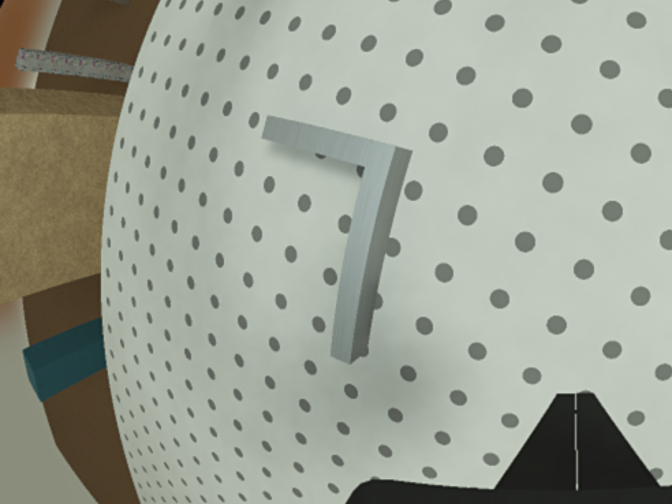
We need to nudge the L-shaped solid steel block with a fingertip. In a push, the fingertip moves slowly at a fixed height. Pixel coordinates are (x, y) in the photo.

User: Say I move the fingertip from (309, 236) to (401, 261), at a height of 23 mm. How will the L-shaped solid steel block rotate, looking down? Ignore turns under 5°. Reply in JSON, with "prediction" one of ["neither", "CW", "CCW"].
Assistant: {"prediction": "CCW"}
